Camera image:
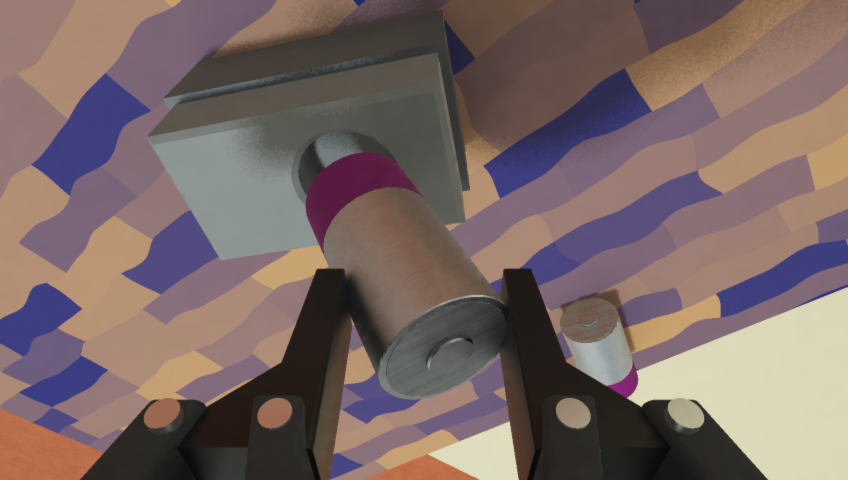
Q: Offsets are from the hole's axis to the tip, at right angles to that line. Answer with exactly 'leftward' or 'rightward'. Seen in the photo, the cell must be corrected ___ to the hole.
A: leftward
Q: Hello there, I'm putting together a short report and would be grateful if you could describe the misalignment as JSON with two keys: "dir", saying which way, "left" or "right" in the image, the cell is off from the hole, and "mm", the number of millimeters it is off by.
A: {"dir": "right", "mm": 3.2}
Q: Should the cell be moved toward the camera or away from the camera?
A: away from the camera
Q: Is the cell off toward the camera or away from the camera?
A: toward the camera
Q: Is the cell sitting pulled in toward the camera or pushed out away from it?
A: Pulled in toward the camera, 4.6 mm.
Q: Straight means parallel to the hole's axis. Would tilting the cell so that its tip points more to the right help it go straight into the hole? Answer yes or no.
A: yes
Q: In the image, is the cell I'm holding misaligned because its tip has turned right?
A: No
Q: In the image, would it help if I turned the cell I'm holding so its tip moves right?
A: Yes
